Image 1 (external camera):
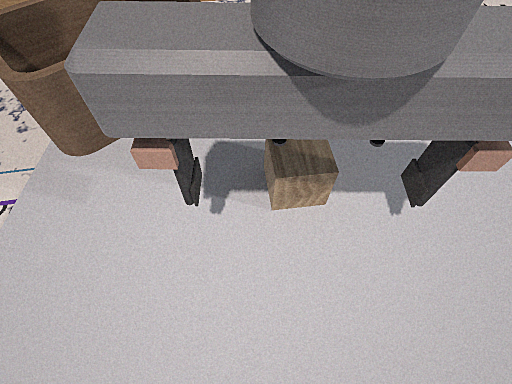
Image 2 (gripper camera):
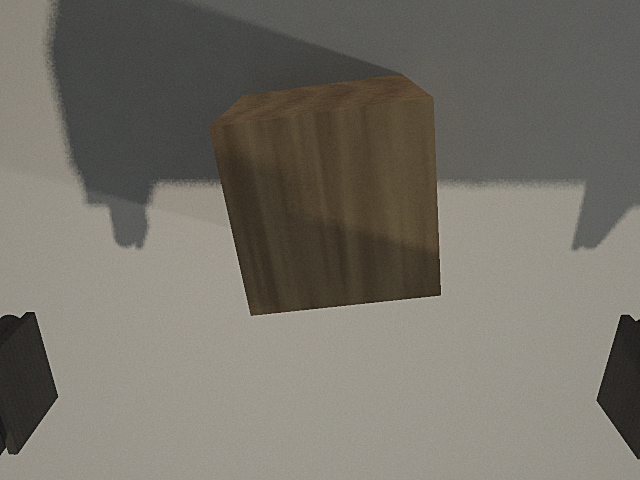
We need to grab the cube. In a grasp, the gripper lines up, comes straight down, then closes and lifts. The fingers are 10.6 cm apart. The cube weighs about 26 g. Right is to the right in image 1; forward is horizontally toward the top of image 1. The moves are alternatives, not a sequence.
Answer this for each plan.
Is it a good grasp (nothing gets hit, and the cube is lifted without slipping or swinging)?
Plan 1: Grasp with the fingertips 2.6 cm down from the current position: No.
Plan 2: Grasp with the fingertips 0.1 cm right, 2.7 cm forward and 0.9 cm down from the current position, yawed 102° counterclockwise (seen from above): Yes.
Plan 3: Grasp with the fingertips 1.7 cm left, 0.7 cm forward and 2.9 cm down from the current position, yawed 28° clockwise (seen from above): No.
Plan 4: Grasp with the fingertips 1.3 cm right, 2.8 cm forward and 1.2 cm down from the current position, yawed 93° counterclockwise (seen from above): Yes.
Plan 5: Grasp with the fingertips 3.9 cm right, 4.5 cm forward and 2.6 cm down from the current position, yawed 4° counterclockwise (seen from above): No.
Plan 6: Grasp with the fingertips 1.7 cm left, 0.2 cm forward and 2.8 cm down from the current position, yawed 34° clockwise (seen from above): No.
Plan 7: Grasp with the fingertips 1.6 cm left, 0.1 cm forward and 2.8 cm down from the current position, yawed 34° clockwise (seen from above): No.
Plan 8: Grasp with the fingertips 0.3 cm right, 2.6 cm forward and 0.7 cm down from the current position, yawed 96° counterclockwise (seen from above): Yes.
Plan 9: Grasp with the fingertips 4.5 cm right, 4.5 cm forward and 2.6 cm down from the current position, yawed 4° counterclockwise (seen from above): No.
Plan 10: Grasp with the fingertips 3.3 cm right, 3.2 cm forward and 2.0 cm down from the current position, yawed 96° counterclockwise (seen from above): No.
